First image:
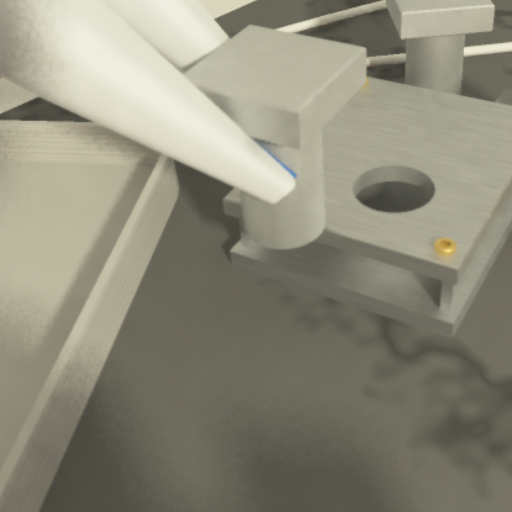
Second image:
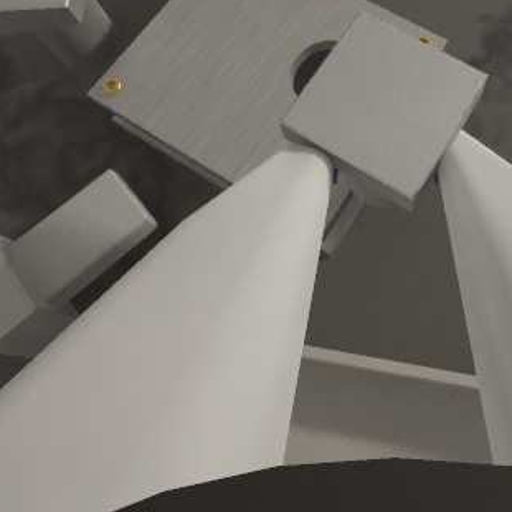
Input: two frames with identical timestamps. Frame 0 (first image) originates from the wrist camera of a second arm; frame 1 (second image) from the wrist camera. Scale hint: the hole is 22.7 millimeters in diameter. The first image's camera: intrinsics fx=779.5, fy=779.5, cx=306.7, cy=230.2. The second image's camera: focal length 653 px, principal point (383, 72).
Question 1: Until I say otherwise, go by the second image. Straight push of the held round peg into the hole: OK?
Not yet. Move the held round peg 12 mm left and 32 mm farther from the camera. Then push it straight in.
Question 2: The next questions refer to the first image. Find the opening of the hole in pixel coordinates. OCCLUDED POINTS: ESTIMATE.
(393, 188)
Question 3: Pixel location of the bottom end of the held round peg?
(284, 222)
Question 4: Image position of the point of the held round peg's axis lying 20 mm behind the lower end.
(279, 157)
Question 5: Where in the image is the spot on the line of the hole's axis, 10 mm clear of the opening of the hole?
(394, 157)
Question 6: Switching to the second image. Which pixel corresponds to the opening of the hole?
(329, 74)
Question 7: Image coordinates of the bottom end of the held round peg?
(385, 169)
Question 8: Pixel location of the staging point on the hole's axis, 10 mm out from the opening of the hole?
(325, 57)
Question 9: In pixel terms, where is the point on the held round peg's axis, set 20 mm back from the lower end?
(385, 142)
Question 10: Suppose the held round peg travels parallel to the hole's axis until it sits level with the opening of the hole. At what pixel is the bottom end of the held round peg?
(385, 173)
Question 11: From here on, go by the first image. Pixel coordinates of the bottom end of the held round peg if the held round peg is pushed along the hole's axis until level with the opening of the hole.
(285, 231)
